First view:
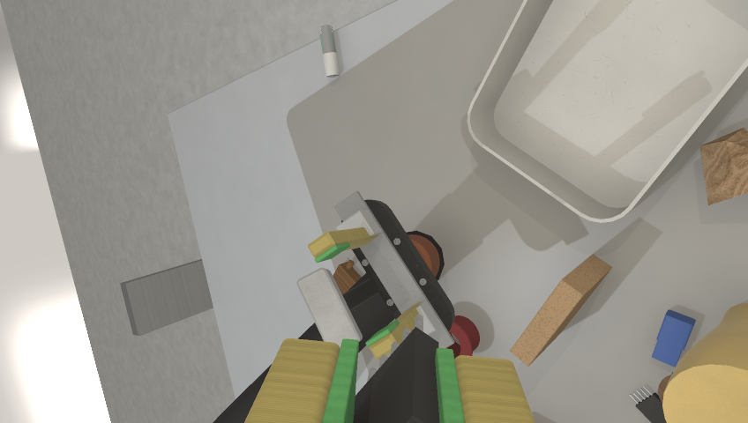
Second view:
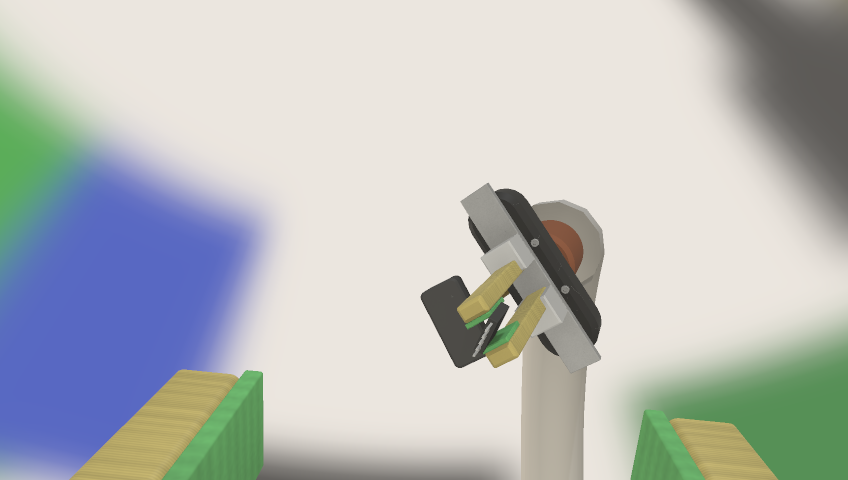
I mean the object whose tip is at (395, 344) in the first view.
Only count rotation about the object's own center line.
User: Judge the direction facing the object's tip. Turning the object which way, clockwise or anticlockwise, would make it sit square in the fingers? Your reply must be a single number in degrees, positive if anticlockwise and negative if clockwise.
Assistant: -31
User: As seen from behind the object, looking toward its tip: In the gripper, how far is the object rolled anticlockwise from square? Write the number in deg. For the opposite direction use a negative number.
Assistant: -31
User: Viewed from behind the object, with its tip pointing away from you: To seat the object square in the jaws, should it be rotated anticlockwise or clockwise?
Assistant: Anticlockwise
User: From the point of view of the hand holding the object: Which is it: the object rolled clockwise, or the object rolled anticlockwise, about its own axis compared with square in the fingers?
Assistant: Clockwise
